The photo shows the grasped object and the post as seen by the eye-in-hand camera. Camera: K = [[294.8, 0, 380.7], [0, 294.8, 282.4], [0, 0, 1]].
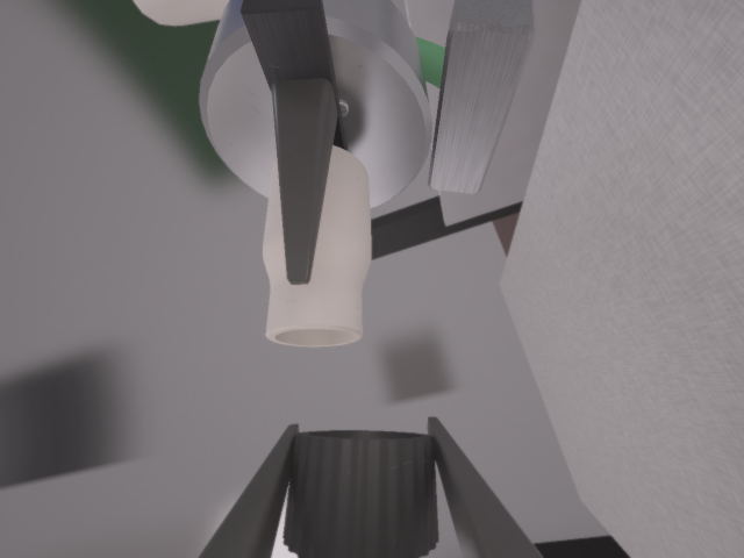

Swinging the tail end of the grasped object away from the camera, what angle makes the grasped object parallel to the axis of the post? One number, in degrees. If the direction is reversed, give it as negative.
1
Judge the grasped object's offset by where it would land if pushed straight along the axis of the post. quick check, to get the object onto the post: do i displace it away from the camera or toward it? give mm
away from the camera, 3.1 mm
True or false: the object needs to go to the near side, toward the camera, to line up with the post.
False
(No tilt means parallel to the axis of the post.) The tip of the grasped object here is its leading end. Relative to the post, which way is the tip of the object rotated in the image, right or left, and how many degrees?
Right, 4 degrees
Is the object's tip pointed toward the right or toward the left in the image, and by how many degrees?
Toward the right, 4°
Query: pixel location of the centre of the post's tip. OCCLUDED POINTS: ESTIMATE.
[315, 338]
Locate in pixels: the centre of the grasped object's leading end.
[365, 434]
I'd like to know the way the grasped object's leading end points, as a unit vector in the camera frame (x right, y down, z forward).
[0.02, -0.92, 0.40]
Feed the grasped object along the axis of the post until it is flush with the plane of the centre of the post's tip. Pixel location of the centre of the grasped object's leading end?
[363, 335]
